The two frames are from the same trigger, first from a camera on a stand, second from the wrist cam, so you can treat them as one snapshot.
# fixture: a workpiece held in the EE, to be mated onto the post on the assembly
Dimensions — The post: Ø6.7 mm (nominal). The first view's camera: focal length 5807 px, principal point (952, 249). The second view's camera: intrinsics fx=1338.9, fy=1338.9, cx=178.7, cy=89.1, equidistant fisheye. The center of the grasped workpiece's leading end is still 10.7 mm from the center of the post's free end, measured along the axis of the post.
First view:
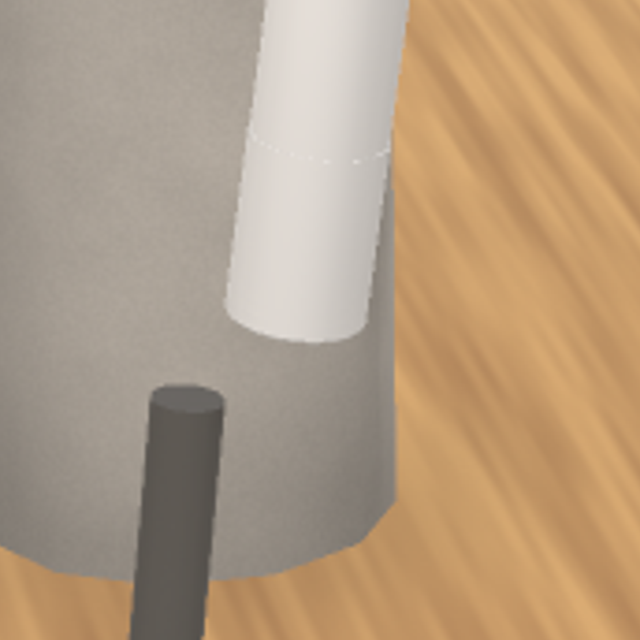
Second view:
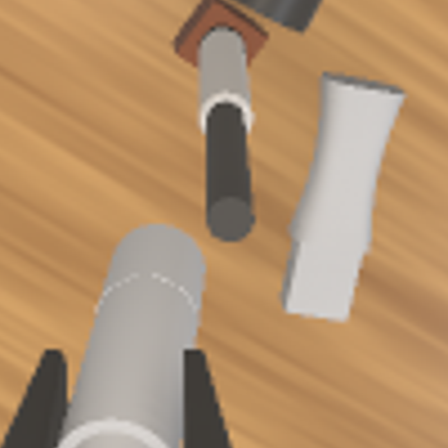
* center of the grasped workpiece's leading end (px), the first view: (295, 316)

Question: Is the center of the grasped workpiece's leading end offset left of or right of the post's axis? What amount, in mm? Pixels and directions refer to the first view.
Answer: 9 mm right

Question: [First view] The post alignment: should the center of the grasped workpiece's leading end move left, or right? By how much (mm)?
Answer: 9 mm left
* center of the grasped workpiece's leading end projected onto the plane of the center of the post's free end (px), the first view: (284, 427)

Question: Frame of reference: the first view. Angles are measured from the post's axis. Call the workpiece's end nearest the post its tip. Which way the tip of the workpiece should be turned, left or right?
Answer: It should be turned to the right.

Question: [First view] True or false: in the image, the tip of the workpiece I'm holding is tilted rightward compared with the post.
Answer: False
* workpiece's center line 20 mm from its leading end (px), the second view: (144, 331)
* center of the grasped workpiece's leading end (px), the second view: (158, 267)
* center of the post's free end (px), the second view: (230, 220)
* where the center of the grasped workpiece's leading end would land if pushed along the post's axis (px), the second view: (161, 238)

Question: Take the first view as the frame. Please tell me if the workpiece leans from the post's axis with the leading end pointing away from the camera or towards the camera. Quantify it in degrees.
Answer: 2° away
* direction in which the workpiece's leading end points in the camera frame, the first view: [-0.16, 0.92, 0.36]

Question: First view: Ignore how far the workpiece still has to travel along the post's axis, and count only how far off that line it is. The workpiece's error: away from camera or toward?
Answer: Toward the camera.
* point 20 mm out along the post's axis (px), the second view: (233, 276)
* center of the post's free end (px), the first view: (187, 398)
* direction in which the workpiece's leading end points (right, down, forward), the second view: [0.07, -0.26, 0.96]
